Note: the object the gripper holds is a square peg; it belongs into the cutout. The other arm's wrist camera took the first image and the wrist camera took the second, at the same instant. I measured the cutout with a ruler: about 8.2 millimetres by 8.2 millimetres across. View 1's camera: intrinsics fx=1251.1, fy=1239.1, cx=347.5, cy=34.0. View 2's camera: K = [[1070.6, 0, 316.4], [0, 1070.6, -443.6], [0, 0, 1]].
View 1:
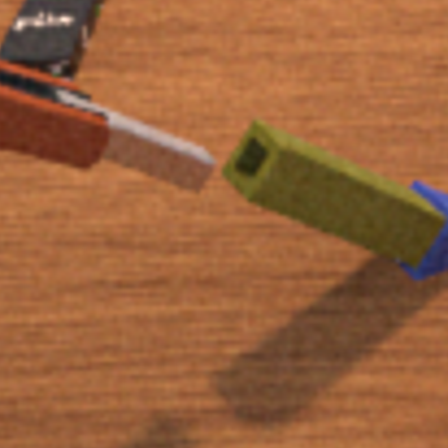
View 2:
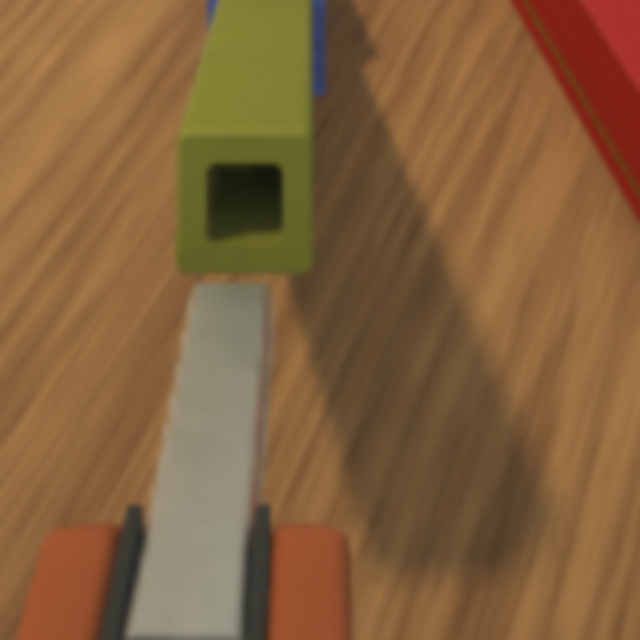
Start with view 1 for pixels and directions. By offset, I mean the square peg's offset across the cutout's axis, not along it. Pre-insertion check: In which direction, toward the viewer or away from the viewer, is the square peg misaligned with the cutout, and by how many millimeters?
Away from the viewer, 2.3 mm

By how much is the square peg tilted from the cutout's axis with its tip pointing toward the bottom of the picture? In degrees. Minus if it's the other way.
-1

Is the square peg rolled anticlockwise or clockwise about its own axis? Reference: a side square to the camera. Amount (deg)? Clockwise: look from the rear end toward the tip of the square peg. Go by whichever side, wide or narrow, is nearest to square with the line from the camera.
Hard to tell from this view: somewhere between 52 deg clockwise and 7 deg clockwise. A closer look or another angle would help.

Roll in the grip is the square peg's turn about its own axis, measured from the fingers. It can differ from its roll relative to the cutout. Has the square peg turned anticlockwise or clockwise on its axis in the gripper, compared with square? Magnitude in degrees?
0 deg
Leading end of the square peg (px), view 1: [199, 170]
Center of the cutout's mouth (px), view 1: [251, 159]
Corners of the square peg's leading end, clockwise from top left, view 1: [201, 146], [217, 163], [197, 195], [182, 177]
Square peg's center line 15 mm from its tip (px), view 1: [142, 148]
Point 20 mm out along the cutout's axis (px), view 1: [178, 128]
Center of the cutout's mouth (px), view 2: [244, 203]
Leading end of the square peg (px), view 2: [231, 325]
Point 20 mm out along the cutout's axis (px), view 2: [229, 316]
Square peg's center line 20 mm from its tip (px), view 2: [210, 485]
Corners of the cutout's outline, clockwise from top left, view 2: [206, 162], [283, 162], [282, 244], [205, 244]
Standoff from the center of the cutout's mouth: 9.5 mm
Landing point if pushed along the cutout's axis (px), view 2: [238, 271]
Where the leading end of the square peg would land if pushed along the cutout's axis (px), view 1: [233, 184]

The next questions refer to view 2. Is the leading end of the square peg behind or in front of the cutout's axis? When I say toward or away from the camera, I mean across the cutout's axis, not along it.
Behind

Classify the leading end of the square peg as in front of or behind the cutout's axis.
Behind
